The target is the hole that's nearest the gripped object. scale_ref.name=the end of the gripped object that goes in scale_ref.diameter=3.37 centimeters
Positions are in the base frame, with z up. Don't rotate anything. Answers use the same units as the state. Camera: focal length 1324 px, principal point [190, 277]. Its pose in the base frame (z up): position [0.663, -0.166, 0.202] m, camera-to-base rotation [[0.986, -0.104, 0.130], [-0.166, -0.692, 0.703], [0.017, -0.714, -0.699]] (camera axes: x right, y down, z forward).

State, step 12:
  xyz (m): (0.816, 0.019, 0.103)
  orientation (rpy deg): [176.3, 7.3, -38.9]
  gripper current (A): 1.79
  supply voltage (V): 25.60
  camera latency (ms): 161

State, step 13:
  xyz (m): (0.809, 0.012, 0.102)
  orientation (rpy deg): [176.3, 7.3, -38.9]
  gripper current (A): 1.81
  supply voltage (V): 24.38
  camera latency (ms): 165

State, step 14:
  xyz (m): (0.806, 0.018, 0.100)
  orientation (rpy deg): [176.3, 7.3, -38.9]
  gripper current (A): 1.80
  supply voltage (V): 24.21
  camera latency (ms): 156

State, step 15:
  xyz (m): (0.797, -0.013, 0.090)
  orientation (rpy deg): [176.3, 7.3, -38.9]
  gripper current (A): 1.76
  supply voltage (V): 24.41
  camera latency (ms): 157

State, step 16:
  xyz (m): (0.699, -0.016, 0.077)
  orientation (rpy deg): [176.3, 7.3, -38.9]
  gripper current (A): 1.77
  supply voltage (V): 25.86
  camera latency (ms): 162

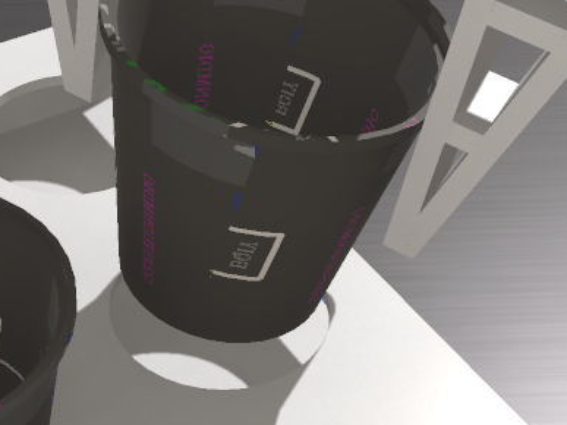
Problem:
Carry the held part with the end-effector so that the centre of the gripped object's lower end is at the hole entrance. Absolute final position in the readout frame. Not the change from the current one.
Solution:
(0.699, -0.016, 0.068)
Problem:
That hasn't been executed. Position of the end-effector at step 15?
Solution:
(0.797, -0.013, 0.090)
